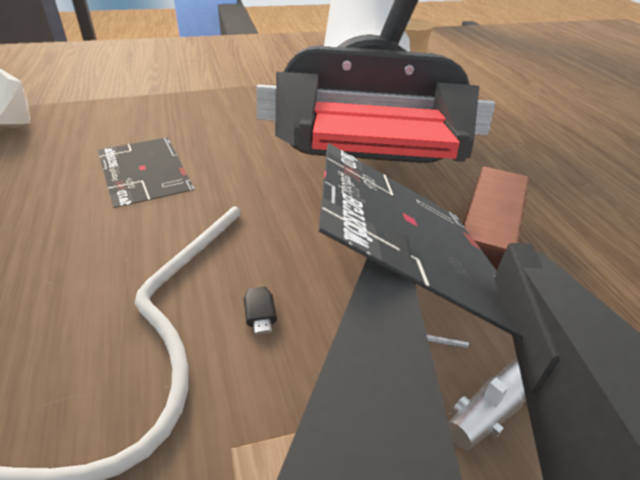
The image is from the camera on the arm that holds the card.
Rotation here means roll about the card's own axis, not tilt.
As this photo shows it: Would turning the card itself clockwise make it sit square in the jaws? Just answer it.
no
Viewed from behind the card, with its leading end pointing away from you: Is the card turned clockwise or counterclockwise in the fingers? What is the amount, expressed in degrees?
clockwise, 26 deg
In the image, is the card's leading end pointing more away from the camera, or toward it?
away
